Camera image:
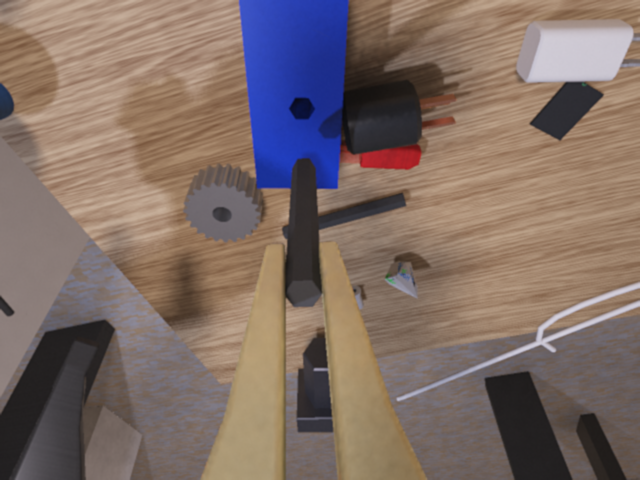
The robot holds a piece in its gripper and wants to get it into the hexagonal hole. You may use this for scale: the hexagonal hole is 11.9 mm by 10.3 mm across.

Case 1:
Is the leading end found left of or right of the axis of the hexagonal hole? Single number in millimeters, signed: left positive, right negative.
-2

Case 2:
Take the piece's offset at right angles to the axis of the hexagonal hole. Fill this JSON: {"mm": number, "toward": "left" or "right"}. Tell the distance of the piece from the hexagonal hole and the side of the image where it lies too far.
{"mm": 2, "toward": "right"}

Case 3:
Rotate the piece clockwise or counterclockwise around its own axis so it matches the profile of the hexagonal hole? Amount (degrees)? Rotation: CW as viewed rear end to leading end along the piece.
1 degree clockwise

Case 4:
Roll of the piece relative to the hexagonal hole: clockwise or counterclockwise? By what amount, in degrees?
1 degree counterclockwise

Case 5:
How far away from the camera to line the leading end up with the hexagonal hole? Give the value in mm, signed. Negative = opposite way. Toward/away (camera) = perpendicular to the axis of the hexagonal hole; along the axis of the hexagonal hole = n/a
-16

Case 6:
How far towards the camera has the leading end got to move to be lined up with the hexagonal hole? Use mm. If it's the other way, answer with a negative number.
16

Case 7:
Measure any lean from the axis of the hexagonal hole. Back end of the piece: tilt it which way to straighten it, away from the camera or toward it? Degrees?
Away from the camera, 11°

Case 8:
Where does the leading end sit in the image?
[303, 167]

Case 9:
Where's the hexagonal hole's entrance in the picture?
[301, 108]

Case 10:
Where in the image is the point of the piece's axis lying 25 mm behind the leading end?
[303, 192]

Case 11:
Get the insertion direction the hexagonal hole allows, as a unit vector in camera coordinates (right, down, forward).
[-0.01, -0.69, 0.73]

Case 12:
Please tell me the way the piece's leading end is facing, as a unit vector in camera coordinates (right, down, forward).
[-0.03, -0.54, 0.84]

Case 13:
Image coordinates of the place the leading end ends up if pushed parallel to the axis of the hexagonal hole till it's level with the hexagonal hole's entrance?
[304, 140]

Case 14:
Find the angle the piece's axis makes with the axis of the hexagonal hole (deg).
11
